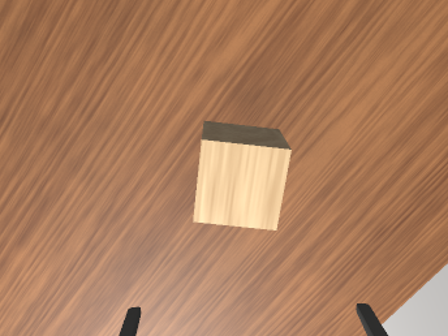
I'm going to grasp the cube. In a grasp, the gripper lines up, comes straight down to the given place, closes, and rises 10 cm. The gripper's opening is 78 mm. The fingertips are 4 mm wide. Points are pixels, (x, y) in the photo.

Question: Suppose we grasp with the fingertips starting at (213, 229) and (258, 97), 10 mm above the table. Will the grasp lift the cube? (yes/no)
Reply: yes
